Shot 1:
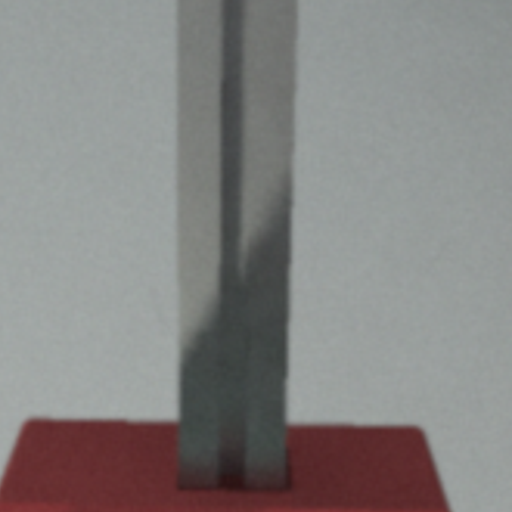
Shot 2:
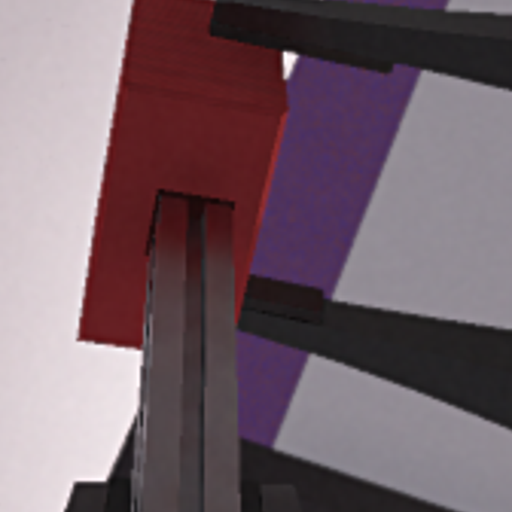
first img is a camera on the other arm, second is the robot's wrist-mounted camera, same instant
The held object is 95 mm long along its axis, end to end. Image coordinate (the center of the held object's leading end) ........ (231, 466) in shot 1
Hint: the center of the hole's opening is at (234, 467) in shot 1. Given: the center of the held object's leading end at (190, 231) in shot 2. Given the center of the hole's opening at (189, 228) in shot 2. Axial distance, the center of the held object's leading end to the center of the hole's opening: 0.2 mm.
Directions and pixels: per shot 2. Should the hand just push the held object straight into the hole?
Yes. It's lined up and straight, so slide it straight in.
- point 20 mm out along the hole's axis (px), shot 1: (239, 268)
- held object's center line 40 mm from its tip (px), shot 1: (236, 45)
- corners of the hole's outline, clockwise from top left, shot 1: (180, 444), (289, 446), (293, 492), (176, 490)
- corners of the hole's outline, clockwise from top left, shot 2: (157, 188), (235, 201), (220, 267), (144, 255)
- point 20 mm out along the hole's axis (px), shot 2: (187, 308)
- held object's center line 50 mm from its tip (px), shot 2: (184, 470)
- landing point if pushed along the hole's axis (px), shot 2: (190, 230)
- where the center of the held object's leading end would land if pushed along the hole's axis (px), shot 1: (231, 468)
